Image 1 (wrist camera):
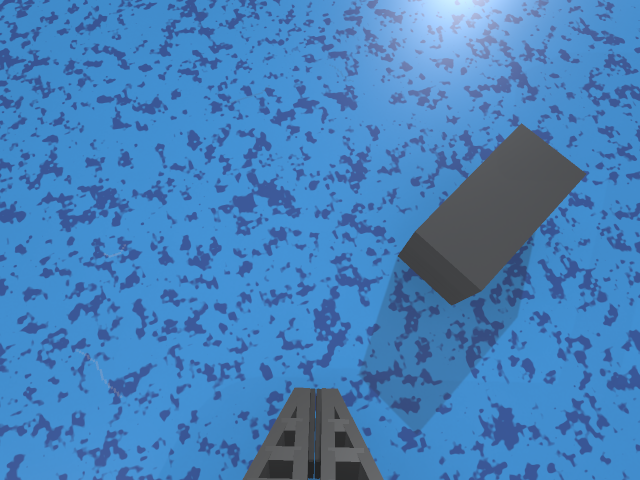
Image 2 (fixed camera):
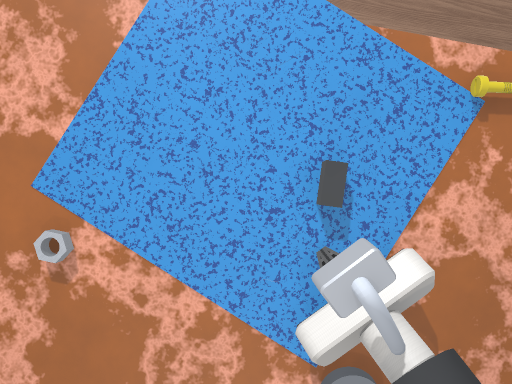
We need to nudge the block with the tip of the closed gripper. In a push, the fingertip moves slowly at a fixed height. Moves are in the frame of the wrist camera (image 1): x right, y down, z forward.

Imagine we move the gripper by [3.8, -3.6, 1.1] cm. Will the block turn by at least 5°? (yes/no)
no

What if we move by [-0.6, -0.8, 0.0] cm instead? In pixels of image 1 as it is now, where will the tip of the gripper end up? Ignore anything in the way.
[294, 370]

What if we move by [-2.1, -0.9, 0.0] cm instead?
[245, 368]
